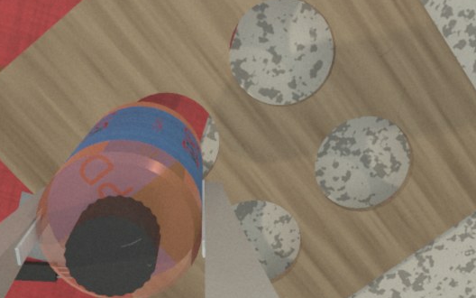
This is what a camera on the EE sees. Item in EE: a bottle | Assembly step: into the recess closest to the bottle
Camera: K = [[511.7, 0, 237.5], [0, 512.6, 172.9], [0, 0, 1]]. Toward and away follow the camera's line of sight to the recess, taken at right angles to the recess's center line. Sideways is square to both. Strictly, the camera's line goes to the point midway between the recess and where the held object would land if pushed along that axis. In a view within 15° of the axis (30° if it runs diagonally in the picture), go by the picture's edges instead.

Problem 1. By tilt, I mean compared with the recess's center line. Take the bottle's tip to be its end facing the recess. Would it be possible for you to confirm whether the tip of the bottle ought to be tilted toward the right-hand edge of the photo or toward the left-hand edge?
It ought to be tilted toward the right-hand edge.
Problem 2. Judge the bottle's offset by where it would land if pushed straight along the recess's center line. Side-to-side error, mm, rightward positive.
-6 mm
